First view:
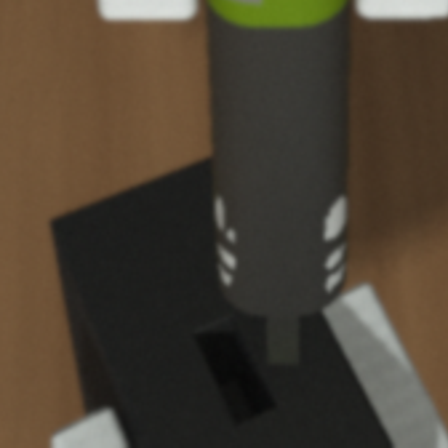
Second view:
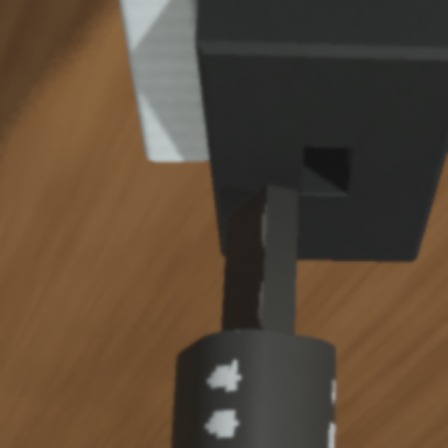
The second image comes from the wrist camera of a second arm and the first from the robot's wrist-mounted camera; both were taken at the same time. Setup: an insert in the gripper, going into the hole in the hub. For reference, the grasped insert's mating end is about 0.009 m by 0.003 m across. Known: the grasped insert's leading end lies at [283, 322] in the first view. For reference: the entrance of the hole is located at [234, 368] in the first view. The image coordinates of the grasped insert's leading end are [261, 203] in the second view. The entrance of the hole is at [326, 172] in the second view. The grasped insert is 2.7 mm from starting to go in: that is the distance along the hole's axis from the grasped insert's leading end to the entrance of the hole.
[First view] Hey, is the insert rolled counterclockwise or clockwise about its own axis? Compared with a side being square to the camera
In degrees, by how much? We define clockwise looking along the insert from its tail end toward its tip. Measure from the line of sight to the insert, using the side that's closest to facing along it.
1° clockwise

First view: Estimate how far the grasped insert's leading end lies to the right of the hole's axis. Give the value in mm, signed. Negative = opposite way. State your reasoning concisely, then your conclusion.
Tip at [283, 322], hole at [234, 368]
Gap along the axis ≈ 2.7 mm
Pushed straight in, it lands at [283, 335]
Its miss has a component of 49.6 px right
Scale that way ≈ 10.28 px/mm
Offset = 49.6 / 10.28 = 4.8 mm
Answer: 4.8

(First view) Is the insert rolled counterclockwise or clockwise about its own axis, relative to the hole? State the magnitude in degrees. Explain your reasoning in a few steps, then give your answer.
Across its tip, its midline runs from [268, 322] to [297, 322]
Matched to the hole, that would run from [270, 328] to [296, 316]
So it's rolled about 25° clockwise
Answer: 25° clockwise

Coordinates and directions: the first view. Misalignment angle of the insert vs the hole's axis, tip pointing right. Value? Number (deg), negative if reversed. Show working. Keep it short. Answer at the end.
Tip at [283, 322]
30 mm back along its center line: [280, 143]
If it were straight, that would be at [282, 145]
The difference has a component of 2.4 px left
At about 11.86 px/mm, that's 2.4 / 11.86 = 0.2 mm
Its tail end leans asin(0.2 / 30) = 0° that way
Answer: 0

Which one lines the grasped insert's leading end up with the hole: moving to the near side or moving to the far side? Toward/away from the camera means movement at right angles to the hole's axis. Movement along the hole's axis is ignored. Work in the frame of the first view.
near side

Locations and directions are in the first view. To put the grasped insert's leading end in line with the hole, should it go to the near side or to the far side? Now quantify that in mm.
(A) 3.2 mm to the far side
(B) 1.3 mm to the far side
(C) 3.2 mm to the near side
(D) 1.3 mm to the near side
C

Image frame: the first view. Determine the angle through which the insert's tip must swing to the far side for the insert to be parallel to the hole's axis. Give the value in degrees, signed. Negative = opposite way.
0
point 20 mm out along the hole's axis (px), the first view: [229, 259]
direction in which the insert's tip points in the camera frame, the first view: [0.00, 0.72, 0.70]
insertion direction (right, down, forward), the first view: [-0.01, 0.72, 0.70]
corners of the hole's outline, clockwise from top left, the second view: [303, 147], [352, 148], [346, 195], [301, 194]
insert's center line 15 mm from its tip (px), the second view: [254, 373]
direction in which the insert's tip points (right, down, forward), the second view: [0.00, -0.85, 0.53]
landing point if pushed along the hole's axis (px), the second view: [263, 175]
